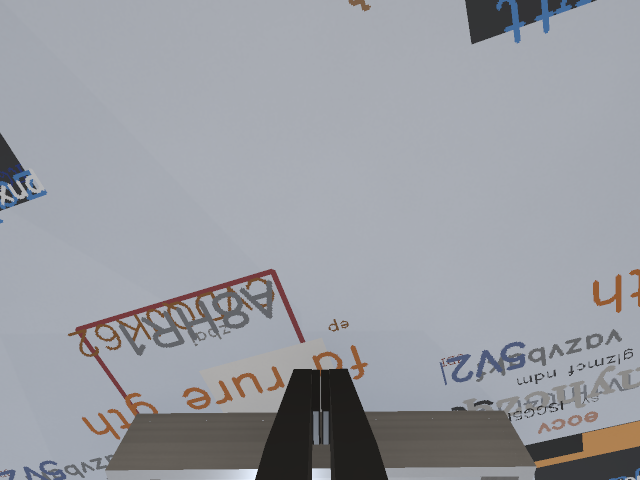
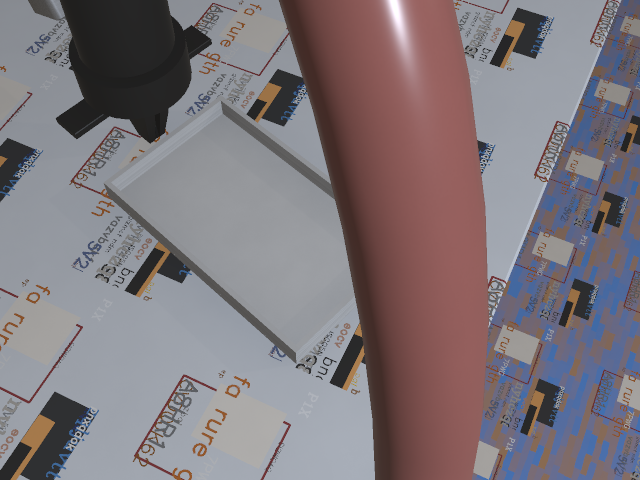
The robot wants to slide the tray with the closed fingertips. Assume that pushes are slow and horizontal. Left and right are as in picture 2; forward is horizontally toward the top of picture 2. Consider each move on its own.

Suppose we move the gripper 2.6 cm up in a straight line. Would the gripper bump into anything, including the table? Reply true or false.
false

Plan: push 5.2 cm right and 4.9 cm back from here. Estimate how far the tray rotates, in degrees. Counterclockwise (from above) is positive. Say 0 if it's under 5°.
0

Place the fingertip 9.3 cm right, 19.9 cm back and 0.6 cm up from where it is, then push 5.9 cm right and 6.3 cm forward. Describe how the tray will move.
It slides, and turns counterclockwise by about 25° (seen from above).

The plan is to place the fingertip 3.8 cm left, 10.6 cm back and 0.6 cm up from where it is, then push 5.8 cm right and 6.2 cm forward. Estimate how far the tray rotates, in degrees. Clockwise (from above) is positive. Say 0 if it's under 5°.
18

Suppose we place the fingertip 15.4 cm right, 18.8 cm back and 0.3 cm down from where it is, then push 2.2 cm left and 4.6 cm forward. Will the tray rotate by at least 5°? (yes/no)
no

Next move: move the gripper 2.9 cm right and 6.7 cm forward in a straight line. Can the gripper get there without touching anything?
Yes.
